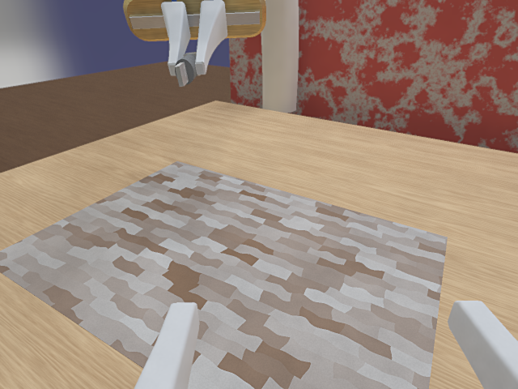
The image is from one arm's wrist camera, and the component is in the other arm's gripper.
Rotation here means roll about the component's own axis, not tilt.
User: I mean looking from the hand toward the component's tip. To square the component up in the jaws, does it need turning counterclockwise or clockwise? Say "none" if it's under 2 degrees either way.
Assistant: Counterclockwise
